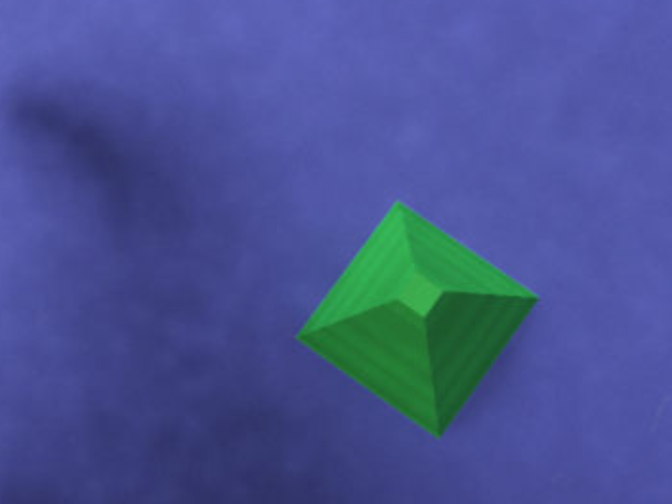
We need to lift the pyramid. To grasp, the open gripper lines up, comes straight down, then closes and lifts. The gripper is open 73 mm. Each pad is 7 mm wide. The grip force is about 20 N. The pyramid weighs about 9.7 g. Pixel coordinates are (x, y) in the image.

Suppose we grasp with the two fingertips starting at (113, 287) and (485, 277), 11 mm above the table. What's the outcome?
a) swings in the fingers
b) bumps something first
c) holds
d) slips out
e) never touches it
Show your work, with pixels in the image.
Way in: a finger hits the pyramid at (487, 294).
Answer: b
